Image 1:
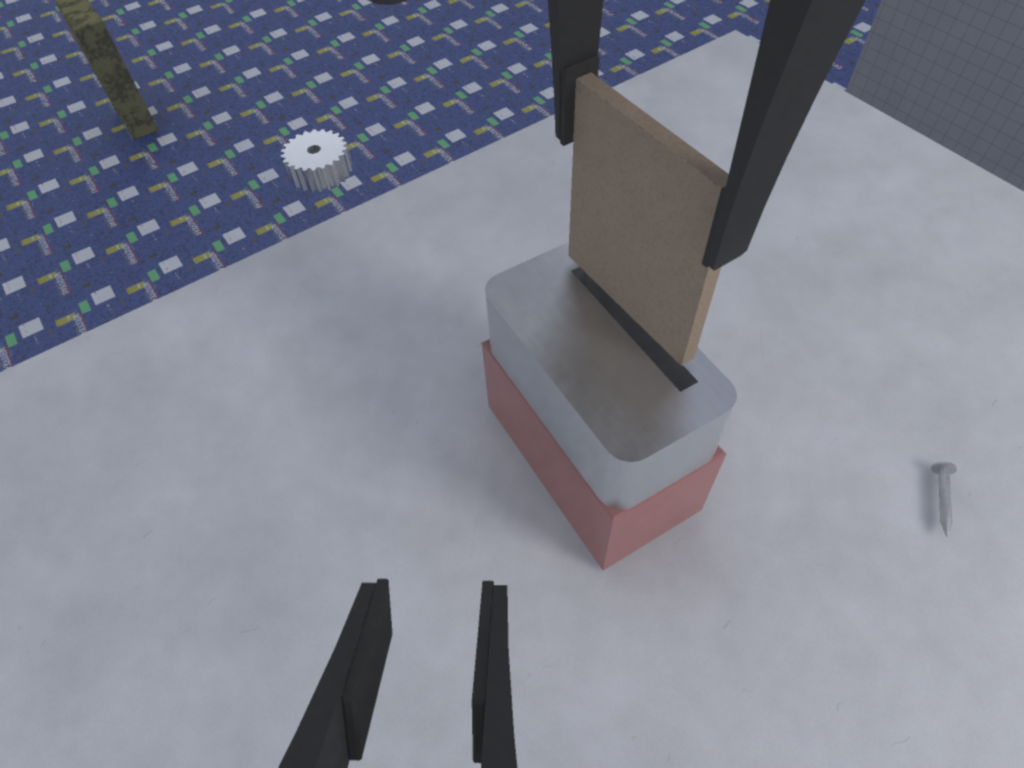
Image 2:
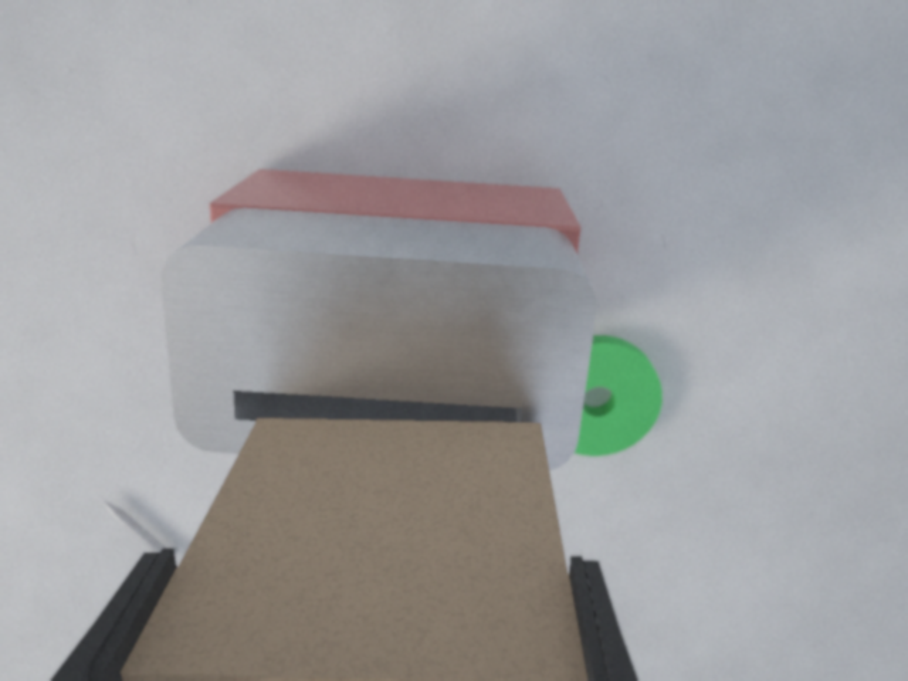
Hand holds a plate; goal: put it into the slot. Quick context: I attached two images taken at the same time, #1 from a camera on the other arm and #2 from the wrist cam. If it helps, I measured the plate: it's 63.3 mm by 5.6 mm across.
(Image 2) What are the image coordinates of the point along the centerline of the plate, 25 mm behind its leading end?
(388, 495)
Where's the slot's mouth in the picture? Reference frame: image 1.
(630, 322)
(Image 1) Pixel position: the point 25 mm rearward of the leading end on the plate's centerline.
(635, 253)
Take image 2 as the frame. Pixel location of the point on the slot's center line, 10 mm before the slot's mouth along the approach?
(372, 436)
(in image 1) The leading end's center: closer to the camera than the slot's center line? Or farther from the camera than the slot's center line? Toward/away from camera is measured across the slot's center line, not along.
Farther
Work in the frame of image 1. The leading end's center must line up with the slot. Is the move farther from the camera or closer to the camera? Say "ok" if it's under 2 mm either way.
Closer
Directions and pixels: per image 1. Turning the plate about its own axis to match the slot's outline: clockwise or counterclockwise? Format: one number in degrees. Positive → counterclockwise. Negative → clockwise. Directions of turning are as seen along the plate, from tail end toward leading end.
-3
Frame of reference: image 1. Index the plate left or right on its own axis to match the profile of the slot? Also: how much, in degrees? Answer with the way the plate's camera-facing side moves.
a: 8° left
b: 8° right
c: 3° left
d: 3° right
c
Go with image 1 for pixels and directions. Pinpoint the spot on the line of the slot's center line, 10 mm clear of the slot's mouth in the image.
(633, 304)
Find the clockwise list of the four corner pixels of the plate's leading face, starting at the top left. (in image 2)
(257, 418), (541, 422), (539, 444), (259, 439)
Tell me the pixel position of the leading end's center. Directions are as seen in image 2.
(399, 431)
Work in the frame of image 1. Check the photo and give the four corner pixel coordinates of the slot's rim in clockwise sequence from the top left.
(570, 270), (587, 262), (698, 381), (680, 392)
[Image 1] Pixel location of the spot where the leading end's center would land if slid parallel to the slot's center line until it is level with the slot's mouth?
(626, 310)
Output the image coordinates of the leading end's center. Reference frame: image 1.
(627, 304)
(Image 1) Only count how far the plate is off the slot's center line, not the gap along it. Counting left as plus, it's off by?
2.2 mm
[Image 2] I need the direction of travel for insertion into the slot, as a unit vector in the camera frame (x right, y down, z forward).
[0.02, -0.39, 0.92]
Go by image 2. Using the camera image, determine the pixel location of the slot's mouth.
(377, 414)
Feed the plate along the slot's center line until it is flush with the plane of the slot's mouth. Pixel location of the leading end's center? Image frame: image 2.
(400, 423)
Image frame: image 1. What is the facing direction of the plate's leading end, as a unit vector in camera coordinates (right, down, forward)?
[0.03, 0.57, 0.82]
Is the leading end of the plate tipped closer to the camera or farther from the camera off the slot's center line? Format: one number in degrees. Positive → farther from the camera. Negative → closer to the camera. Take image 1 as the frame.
0
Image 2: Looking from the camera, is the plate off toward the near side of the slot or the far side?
Far side
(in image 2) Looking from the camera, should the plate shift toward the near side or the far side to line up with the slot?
Near side
